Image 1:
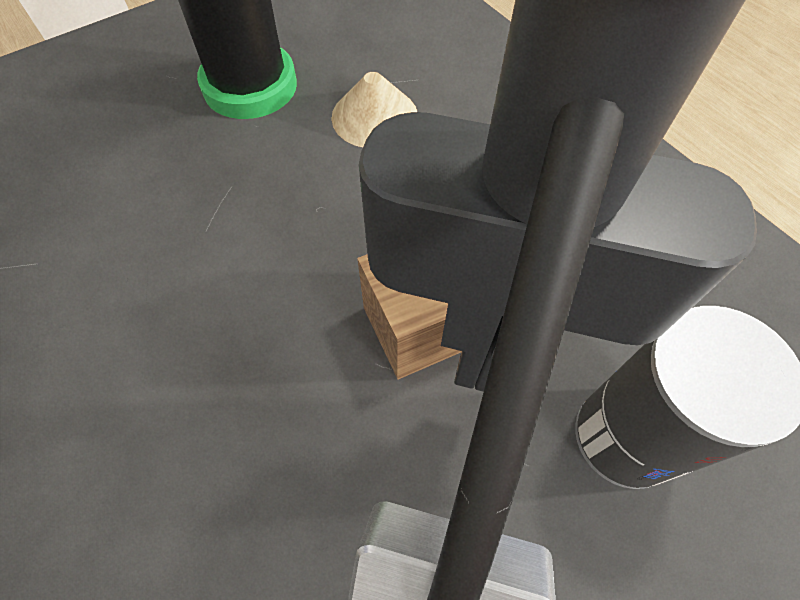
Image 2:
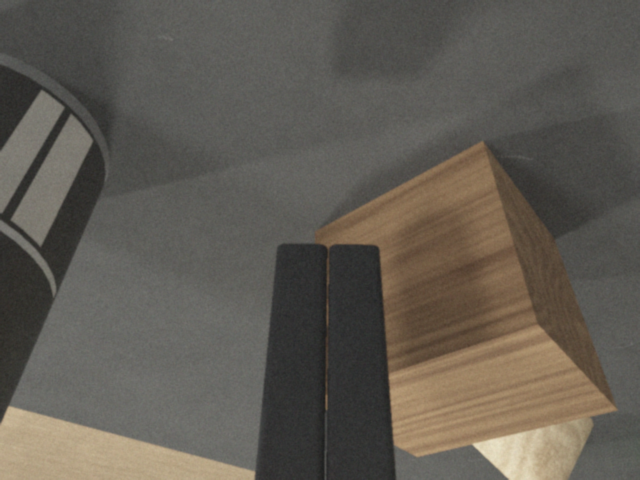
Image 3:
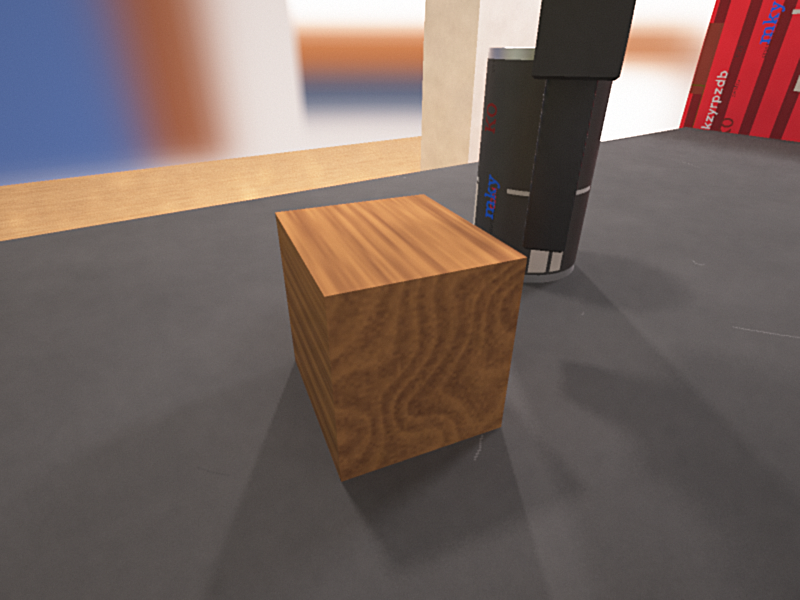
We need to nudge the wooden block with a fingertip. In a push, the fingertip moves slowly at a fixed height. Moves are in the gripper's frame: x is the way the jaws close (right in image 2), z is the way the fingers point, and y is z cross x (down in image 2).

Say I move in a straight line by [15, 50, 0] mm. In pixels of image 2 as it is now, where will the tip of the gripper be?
[372, 361]

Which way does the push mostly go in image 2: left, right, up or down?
down

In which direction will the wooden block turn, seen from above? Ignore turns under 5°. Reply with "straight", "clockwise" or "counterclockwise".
counterclockwise

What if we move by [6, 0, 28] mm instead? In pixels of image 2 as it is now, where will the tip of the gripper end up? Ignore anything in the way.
[352, 184]

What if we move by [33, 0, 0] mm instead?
[464, 263]

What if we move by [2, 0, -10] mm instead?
[336, 297]
